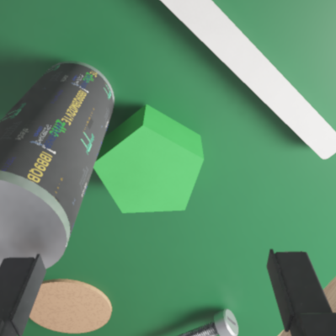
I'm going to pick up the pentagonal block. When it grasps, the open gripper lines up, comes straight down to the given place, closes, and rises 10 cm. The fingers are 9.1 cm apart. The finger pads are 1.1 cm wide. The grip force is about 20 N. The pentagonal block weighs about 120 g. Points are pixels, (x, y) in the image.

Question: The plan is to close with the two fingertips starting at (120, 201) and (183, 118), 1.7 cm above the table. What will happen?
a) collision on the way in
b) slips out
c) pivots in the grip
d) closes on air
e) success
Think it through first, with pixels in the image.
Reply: Way in: clear.
The fingers overlap it by 1.7 cm from their tips.
Width at the pads: 7.4 cm
Once gripped, the pads press on it head-on.
Weight: about 120 g
Center of mass: (150, 163), 0.2 cm horizontally from the middle of where it's gripped
The pads can hold that.
Answer: e
